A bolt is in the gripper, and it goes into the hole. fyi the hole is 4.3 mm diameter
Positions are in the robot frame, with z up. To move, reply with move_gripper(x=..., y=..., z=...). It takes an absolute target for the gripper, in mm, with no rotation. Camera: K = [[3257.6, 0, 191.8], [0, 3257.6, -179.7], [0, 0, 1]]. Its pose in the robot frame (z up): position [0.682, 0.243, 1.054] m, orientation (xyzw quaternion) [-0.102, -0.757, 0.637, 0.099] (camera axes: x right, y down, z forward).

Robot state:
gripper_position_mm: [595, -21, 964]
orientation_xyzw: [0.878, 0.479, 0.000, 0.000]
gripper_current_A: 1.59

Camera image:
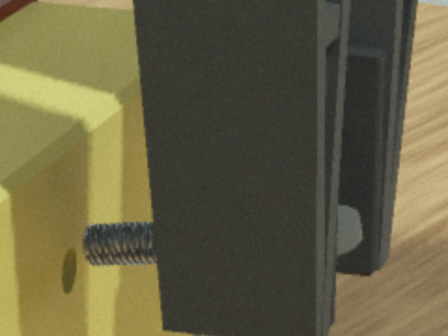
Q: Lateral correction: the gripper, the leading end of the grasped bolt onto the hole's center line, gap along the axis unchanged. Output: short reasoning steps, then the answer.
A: Now at [595, -21, 964]
Move by [1, 1, -2]
x: 595 + 1 = 596
y: -21 + 1 = -20
z: 964 - 2 = 962
Answer: move_gripper(x=596, y=-20, z=962)
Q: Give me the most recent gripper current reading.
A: 1.59 A
